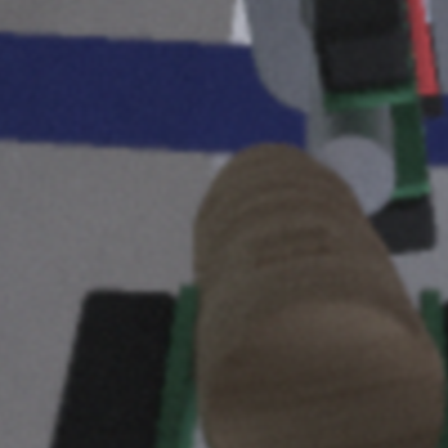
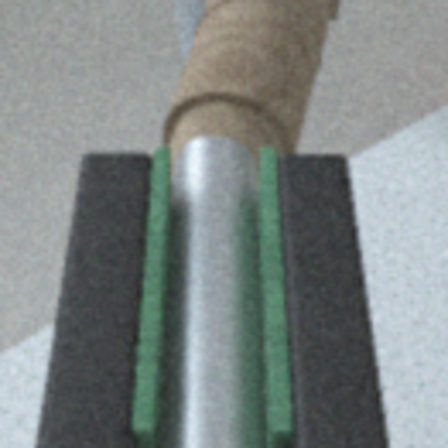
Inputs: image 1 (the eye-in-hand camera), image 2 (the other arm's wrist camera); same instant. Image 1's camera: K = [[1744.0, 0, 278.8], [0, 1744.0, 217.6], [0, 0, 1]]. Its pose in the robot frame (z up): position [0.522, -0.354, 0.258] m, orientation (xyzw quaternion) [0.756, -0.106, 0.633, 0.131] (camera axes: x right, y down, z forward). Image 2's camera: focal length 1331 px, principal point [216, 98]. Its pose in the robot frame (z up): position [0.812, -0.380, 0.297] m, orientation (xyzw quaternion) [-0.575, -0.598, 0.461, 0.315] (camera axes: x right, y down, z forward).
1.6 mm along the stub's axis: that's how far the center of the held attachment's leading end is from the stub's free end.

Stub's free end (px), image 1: [350, 177]
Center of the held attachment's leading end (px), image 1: [271, 207]
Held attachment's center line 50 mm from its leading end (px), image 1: [312, 364]
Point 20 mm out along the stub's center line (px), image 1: [352, 271]
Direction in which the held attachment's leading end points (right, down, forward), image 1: [-0.06, -0.23, 0.97]
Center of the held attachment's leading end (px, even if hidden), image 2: [204, 222]
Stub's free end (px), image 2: [215, 170]
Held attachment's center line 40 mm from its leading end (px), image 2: [266, 19]
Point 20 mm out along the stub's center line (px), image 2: [215, 76]
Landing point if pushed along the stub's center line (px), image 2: [204, 231]
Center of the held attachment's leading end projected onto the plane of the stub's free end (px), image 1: [272, 200]
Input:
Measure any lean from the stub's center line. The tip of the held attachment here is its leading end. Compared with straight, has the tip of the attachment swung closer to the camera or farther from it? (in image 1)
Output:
farther
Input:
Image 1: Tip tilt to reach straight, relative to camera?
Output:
13° toward the camera.
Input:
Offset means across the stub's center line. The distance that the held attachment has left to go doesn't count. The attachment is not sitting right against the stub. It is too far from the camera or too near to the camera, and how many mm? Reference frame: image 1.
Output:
Too far from the camera, by 2.7 mm.
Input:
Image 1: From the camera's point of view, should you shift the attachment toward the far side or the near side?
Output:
The near side
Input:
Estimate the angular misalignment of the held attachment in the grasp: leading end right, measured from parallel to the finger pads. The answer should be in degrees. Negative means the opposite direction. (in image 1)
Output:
-5
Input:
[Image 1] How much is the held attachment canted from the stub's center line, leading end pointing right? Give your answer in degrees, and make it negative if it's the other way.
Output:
-5
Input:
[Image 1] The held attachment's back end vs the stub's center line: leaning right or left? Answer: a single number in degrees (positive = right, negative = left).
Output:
5
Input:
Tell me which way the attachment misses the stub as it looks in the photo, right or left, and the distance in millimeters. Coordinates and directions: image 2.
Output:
Left, 1.1 millimeters
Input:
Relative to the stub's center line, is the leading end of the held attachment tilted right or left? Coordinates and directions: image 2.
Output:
Left
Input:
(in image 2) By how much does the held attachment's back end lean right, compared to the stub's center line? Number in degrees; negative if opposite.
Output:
11
